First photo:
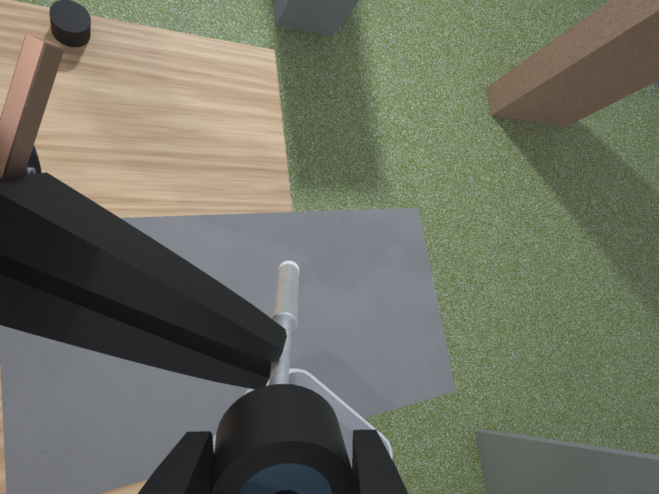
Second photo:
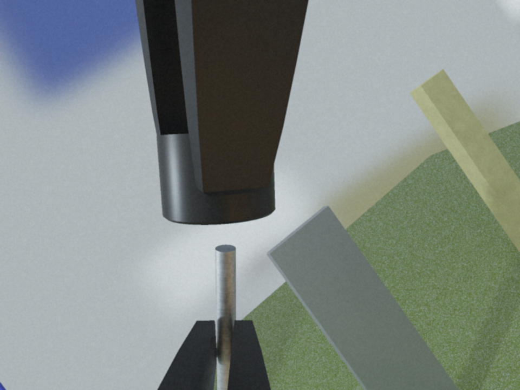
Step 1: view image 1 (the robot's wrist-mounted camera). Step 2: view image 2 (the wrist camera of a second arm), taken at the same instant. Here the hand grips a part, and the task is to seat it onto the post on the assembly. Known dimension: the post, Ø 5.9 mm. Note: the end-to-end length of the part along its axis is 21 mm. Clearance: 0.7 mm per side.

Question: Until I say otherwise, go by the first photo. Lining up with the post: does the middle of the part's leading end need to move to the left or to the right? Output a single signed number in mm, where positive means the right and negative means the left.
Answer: -1.1
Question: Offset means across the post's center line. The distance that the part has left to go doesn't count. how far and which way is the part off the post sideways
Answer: 1.1 mm right
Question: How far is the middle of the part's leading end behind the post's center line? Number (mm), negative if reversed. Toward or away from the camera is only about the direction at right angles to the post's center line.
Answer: -1.1
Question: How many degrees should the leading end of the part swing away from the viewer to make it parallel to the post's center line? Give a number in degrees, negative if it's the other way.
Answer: -1
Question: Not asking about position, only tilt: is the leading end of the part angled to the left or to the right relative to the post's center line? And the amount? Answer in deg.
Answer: left, 6°
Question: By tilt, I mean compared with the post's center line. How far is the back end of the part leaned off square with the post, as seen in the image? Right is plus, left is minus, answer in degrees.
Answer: 6°
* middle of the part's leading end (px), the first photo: (278, 436)
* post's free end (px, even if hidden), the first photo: (275, 414)
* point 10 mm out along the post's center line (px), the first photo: (273, 439)
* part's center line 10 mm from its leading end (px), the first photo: (281, 464)
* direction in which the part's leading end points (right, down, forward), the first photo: [-0.16, -0.27, 0.95]
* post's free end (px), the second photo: (225, 248)
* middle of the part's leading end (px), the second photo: (220, 213)
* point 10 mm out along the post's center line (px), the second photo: (225, 214)
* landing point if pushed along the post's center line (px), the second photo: (220, 247)
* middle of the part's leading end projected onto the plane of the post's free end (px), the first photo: (280, 411)
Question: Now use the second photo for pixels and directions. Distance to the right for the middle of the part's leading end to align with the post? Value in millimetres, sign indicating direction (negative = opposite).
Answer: 1.4
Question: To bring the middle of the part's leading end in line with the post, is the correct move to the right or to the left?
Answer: right
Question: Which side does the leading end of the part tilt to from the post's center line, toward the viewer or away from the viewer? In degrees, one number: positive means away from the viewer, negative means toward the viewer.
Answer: -6
